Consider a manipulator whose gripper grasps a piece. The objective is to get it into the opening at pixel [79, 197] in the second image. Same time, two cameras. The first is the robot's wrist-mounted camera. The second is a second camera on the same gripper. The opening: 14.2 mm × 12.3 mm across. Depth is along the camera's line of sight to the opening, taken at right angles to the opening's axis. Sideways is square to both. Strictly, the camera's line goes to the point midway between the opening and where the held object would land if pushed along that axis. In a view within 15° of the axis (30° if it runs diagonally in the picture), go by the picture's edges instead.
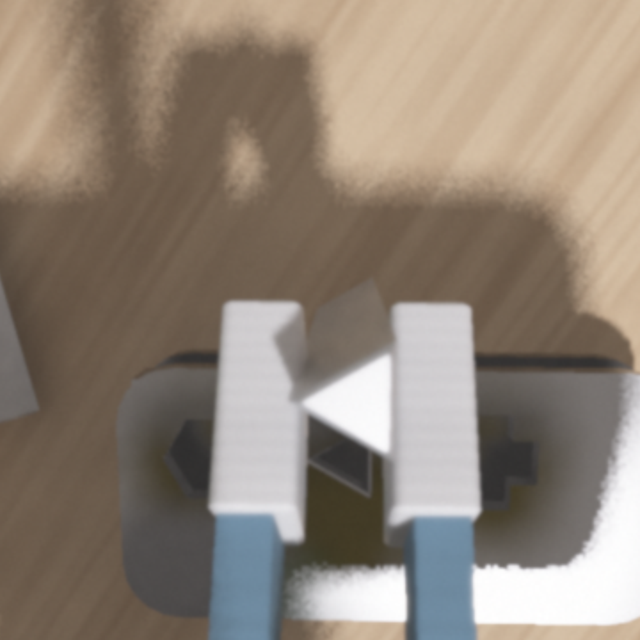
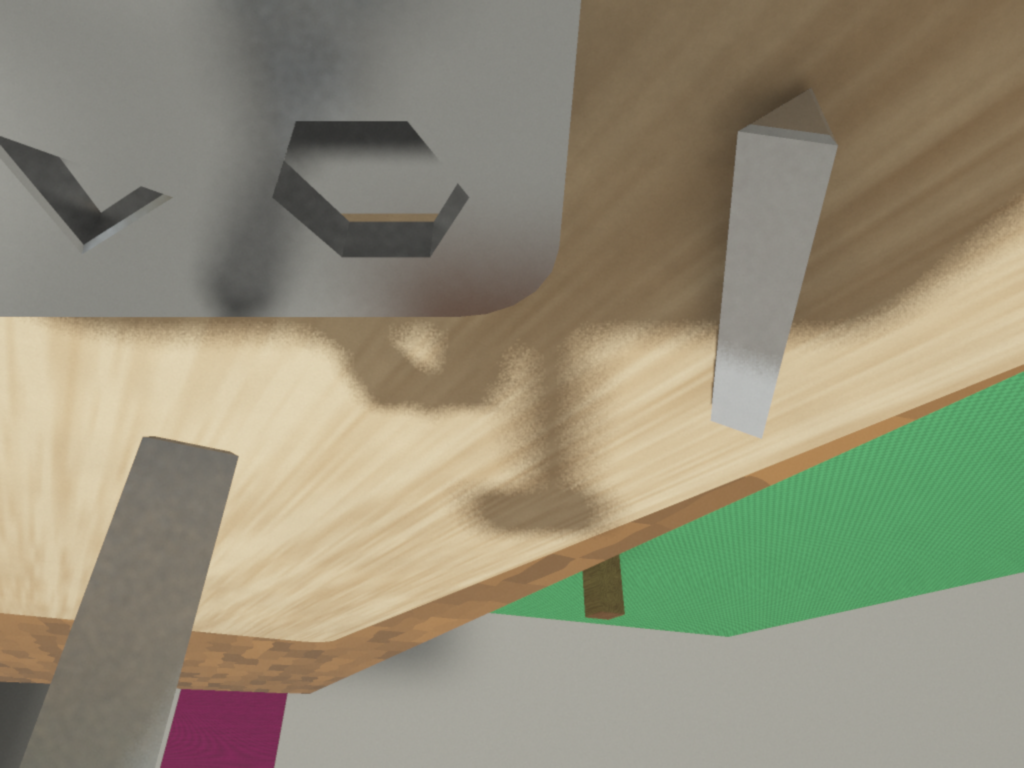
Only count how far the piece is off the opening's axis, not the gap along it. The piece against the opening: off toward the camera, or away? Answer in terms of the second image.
away

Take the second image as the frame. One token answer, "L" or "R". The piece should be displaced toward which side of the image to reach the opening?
L

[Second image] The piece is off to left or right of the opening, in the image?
Right
